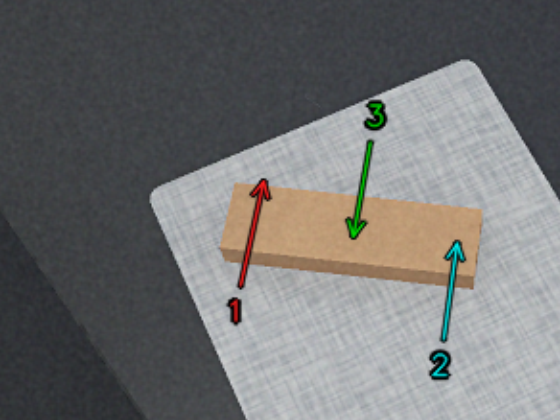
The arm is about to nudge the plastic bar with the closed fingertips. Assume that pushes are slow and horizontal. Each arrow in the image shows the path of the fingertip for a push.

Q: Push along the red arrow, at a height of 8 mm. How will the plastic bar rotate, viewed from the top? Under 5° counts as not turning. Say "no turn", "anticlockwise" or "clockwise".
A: clockwise
